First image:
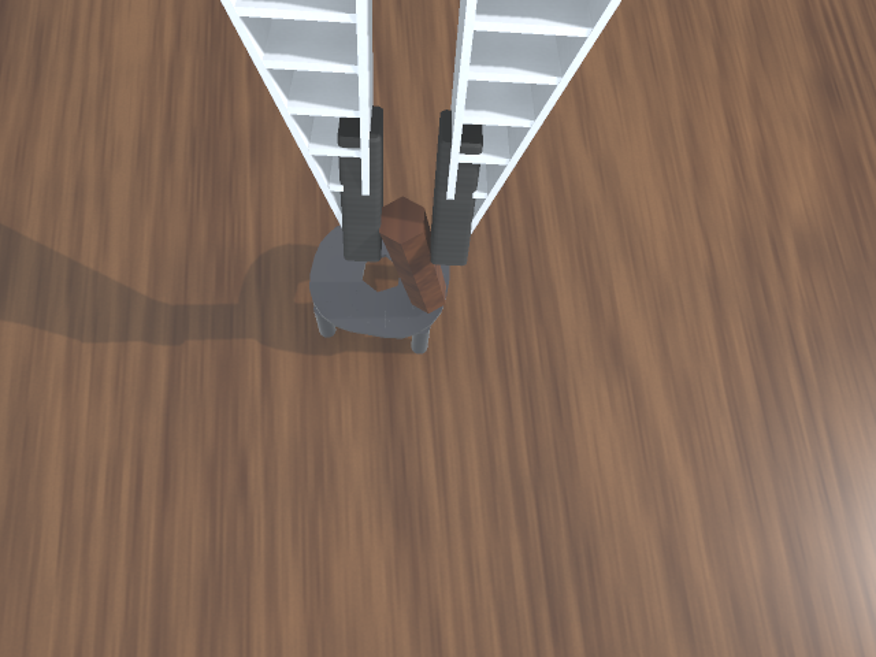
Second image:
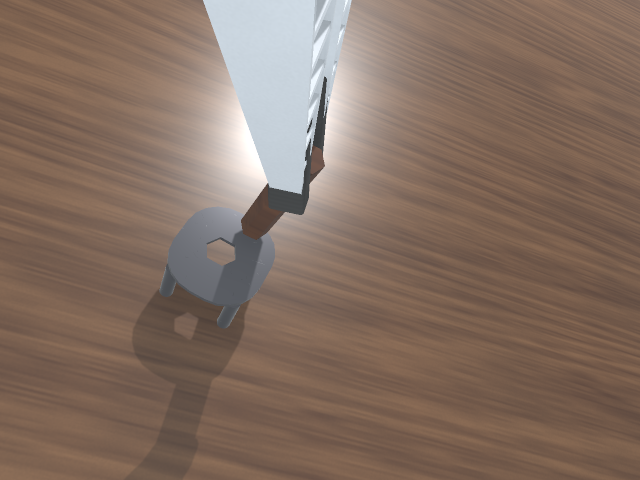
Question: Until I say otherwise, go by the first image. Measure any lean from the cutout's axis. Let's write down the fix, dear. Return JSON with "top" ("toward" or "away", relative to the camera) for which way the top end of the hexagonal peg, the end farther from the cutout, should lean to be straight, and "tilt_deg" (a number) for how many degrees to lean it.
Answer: {"top": "away", "tilt_deg": 6}
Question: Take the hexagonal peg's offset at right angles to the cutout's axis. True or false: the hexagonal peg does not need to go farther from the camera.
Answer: False
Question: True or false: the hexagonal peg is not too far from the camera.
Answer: True
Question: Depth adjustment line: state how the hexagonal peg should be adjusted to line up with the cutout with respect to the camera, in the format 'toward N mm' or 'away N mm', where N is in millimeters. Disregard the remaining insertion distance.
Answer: away 8 mm
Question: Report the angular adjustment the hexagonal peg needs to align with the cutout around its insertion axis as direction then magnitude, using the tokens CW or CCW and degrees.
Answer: CW 8
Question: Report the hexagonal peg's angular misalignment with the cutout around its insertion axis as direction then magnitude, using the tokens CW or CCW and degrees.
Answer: CCW 8
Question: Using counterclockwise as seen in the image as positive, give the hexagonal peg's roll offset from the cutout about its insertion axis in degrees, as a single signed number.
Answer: 8
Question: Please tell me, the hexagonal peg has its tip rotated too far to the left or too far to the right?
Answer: Too far to the right.
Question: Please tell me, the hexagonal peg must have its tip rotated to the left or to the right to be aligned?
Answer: To the left.
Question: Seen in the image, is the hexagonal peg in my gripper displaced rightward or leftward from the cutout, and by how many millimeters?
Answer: Rightward, 14 mm
